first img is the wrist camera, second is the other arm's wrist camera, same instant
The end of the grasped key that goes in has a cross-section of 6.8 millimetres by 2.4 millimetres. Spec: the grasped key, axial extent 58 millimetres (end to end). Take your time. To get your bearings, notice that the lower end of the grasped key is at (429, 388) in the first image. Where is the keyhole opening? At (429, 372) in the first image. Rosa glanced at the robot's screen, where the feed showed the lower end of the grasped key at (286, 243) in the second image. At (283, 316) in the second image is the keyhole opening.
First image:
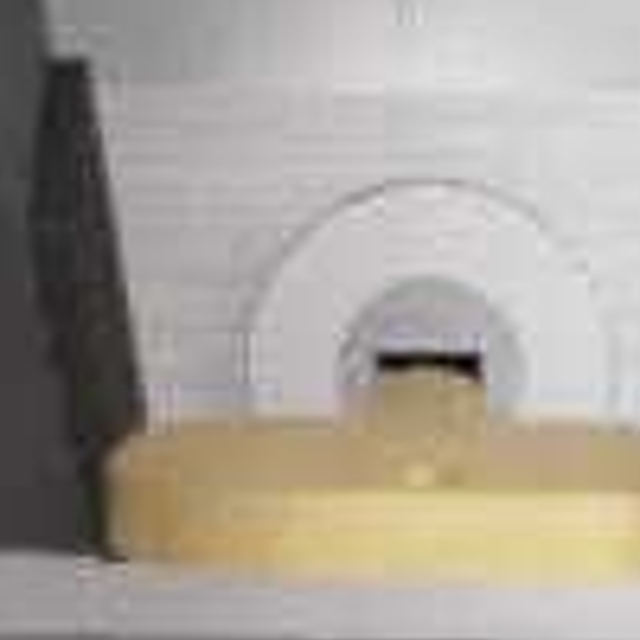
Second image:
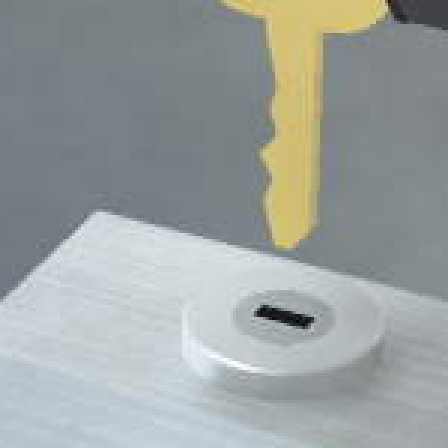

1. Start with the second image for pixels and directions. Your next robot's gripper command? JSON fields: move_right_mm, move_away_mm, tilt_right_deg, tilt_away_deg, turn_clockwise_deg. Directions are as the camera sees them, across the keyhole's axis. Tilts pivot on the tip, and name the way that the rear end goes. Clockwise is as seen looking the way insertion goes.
{"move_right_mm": 0.0, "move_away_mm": 0.0, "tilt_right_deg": 0, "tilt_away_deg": 0, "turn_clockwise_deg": 0}

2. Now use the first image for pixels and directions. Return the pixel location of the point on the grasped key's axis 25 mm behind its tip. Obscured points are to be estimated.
(428, 436)

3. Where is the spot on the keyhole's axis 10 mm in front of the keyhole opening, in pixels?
(429, 387)

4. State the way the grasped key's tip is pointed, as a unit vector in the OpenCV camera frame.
[0.01, -0.25, 0.97]

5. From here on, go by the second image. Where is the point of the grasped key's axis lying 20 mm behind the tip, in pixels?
(291, 99)

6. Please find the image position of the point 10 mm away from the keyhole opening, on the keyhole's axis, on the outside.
(286, 247)

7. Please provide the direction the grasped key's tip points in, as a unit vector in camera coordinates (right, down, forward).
[-0.03, 0.91, 0.41]

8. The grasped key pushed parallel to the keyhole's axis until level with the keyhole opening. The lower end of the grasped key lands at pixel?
(283, 316)

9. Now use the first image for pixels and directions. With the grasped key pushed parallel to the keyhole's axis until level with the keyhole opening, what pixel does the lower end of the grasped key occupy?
(429, 372)

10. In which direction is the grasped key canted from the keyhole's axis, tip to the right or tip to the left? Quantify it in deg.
0°

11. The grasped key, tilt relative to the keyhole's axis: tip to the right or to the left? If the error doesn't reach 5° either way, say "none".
none

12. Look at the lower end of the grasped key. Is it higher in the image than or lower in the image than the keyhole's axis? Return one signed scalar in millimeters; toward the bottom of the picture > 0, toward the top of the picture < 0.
0.0
